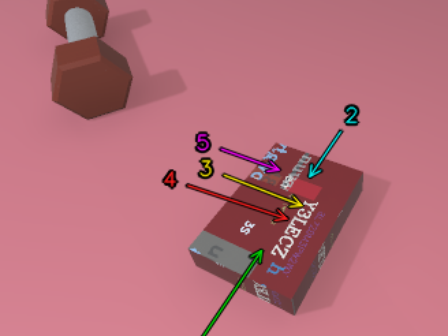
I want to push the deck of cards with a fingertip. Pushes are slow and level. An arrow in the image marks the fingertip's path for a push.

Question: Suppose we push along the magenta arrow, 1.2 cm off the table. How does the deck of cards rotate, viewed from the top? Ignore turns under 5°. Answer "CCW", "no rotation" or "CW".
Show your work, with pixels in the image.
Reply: The push goes from [221, 149] to [278, 170].
In the image, it goes mostly right.
The center of mass is at [283, 216].
The push's line passes above the center of mass.
Pushing right, above the center of mass, turns it clockwise.
Answer: CW
